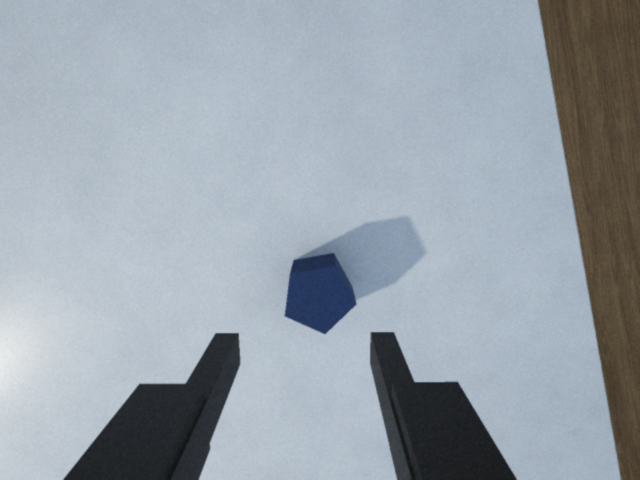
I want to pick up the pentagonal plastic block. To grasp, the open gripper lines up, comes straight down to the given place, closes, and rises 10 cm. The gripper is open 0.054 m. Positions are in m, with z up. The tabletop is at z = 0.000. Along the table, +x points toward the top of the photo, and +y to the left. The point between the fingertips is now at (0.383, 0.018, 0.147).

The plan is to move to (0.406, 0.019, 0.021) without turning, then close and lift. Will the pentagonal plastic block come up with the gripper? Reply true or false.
false
